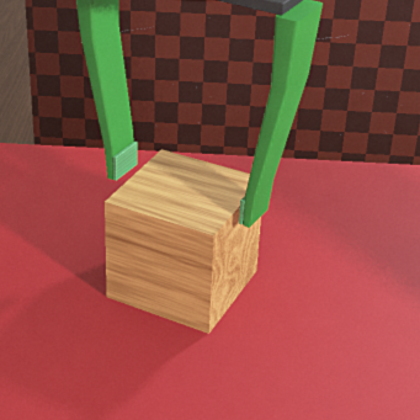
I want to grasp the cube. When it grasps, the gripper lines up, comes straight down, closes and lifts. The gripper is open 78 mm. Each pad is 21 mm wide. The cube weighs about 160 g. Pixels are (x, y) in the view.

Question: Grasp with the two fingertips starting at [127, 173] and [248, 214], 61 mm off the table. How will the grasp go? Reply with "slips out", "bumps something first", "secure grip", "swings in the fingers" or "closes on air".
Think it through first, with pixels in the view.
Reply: Way in: clear.
The fingers overlap it by 4 mm from their tips.
Width at the pads: 66 mm
Once gripped, the pads press on it head-on.
Weight: about 160 g
Center of mass: [184, 238], 2 mm horizontally from the middle of where it's gripped
The pads can hold that.
Answer: secure grip
